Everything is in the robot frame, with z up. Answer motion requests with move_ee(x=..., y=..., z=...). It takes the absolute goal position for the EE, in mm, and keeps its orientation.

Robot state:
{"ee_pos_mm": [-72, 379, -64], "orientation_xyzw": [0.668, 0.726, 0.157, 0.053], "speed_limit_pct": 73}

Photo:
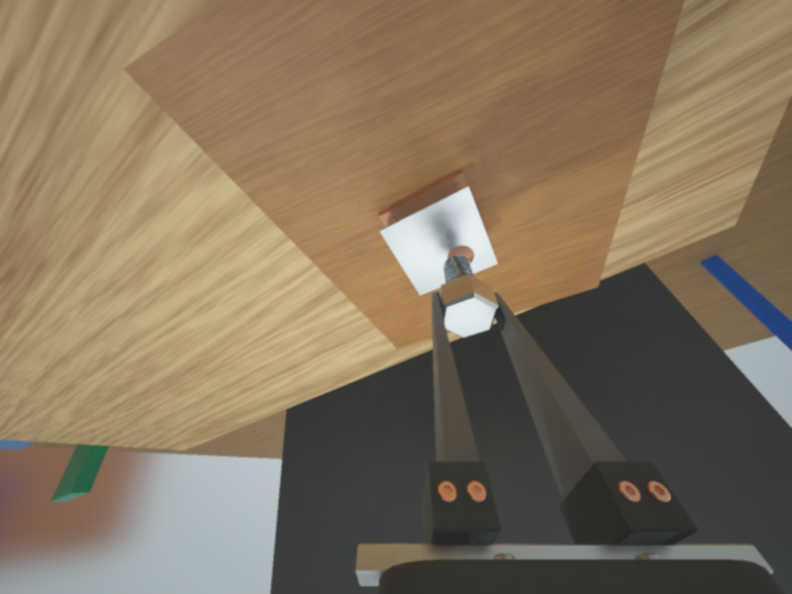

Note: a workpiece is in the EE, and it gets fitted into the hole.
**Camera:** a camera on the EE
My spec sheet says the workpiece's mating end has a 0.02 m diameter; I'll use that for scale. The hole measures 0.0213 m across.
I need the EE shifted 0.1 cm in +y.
move_ee(x=-72, y=380, z=-64)
